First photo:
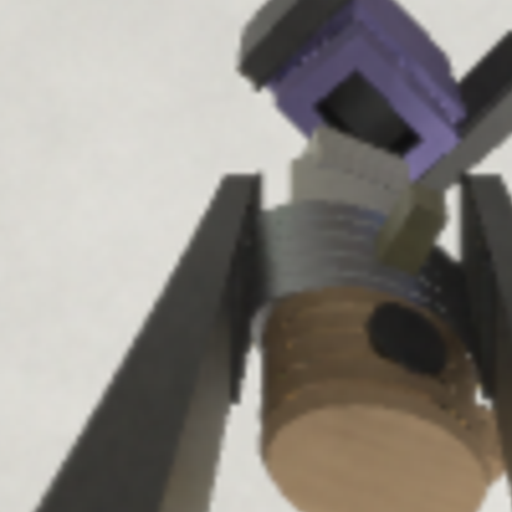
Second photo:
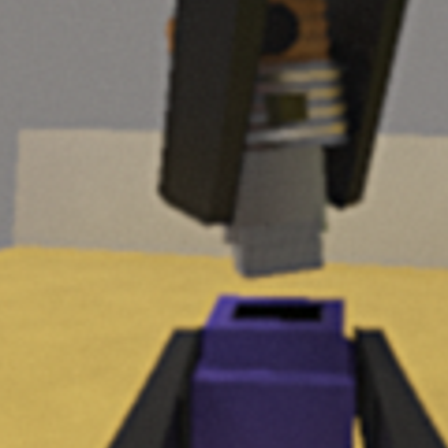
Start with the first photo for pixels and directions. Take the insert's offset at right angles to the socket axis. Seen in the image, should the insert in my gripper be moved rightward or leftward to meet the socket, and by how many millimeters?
Rightward, 3.1 mm
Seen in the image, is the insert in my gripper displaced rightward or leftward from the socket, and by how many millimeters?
Leftward, 3.1 mm
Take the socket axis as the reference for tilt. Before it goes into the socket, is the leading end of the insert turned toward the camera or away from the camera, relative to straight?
toward
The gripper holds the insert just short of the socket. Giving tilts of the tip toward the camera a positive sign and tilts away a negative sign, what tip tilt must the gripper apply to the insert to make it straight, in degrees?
-6°
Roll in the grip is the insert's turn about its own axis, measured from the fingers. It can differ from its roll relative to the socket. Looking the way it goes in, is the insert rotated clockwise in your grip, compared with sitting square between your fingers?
Yes
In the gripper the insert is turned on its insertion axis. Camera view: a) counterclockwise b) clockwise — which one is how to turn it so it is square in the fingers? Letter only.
a
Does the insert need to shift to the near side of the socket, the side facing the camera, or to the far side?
near
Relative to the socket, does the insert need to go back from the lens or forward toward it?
Forward toward the lens, 2.5 mm.
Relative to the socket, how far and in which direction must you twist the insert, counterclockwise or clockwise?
Twist it 22° clockwise.
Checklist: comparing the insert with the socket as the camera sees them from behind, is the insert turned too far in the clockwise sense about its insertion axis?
No
